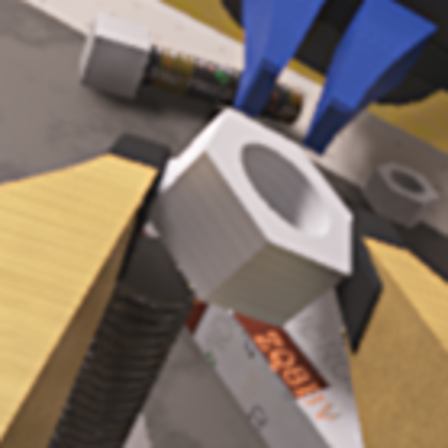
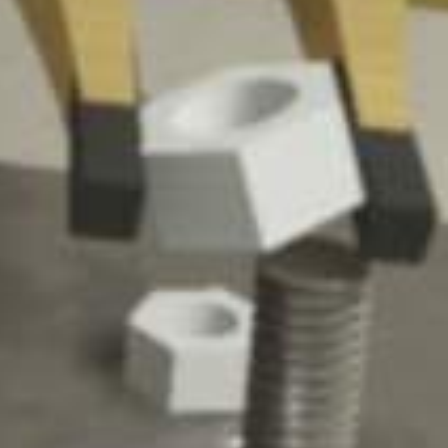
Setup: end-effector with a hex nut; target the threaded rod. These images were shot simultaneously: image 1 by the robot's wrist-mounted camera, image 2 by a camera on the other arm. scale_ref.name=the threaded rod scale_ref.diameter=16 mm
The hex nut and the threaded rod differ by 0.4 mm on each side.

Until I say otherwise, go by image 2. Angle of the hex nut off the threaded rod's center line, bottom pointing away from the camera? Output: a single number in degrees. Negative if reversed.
3
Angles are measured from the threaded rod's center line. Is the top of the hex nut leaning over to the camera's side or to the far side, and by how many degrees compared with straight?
To the camera's side, 3 degrees.
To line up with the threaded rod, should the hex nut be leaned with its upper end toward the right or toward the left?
Its upper end should be leaned toward the right.
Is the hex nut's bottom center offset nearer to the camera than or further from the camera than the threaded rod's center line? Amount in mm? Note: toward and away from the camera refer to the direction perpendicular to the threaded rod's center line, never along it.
nearer, 2 mm
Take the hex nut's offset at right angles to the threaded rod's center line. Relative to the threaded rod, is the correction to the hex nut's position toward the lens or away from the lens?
Away from the lens
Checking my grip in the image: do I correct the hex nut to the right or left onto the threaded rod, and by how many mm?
Right, 8 mm
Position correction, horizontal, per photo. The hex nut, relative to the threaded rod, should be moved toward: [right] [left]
Right
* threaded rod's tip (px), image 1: (154, 265)
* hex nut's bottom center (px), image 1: (223, 244)
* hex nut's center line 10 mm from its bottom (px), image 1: (268, 203)
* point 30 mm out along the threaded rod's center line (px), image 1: (226, 98)
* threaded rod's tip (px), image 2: (315, 258)
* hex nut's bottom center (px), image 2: (260, 201)
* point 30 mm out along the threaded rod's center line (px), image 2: (337, 40)
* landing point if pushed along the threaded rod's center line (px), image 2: (255, 257)
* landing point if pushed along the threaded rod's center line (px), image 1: (205, 283)
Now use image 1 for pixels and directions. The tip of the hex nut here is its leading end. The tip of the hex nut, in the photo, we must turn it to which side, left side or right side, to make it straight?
right
